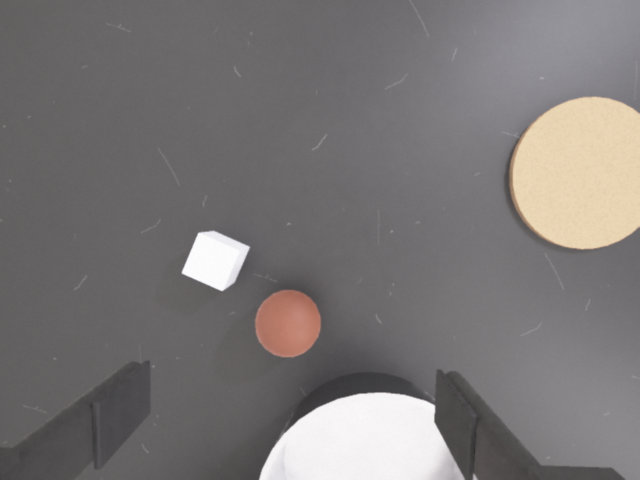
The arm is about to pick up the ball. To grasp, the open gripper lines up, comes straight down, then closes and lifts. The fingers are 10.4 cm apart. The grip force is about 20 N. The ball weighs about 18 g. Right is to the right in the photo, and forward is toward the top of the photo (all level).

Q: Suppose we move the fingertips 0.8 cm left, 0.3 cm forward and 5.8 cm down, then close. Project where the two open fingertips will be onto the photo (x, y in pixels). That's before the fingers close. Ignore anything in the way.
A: (192, 326) and (382, 332)

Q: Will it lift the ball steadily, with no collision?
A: No.
